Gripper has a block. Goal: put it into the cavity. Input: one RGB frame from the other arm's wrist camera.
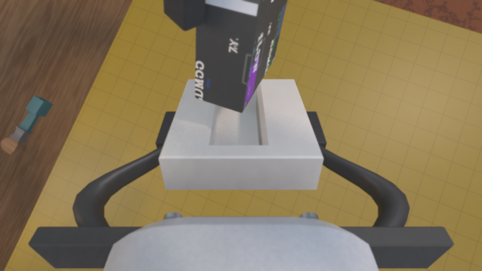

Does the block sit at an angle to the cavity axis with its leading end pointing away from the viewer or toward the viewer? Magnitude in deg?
7° away

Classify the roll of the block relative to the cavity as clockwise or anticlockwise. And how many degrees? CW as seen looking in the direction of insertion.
19° clockwise

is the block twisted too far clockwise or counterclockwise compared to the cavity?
clockwise

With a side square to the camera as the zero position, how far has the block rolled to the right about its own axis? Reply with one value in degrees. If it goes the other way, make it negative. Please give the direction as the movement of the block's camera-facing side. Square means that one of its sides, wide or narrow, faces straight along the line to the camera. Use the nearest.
-16

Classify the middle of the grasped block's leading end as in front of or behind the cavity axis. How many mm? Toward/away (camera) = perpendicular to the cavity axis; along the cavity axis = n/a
2.9 mm behind

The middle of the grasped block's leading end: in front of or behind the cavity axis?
behind

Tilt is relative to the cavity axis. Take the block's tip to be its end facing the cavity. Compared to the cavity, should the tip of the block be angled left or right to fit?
Right.

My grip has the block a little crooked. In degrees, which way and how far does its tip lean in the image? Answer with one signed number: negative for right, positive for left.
7°

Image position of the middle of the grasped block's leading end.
[239, 77]

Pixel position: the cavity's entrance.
[236, 108]

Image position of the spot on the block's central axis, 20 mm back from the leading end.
[246, 30]

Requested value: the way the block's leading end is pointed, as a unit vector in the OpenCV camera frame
[-0.12, 0.74, 0.67]

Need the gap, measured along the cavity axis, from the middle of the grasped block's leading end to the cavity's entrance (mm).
13.3

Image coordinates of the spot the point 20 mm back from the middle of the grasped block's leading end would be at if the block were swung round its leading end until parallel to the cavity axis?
[239, 28]

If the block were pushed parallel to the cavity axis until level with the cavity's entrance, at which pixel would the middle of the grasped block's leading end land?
[239, 105]

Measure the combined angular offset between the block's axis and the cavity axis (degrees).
10
